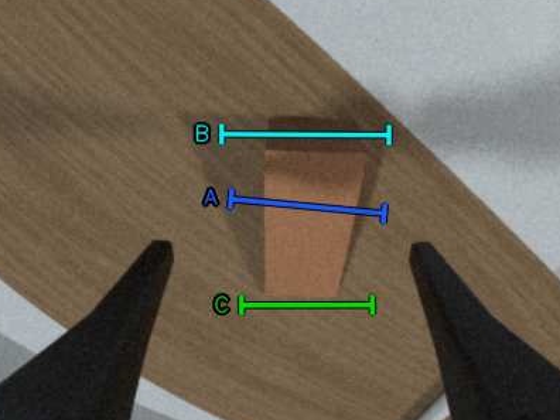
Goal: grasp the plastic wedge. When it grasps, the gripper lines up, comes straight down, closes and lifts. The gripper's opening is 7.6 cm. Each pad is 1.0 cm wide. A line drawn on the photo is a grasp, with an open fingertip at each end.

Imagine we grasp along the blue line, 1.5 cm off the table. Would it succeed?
Yes
